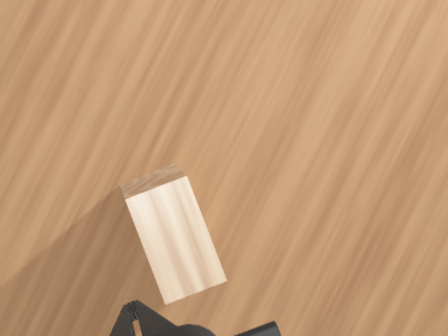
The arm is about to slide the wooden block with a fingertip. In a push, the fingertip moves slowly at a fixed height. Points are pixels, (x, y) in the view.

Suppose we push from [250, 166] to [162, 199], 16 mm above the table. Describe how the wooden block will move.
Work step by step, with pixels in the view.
In the view, it goes mostly left.
The center of mass is at [170, 230]. Projected to the push's height, it's at [168, 226].
The push's line passes above the center of mass.
Pushing left, above the center of mass, turns it counterclockwise.
Answer: It slides, and turns counterclockwise by about 35° (seen from above).
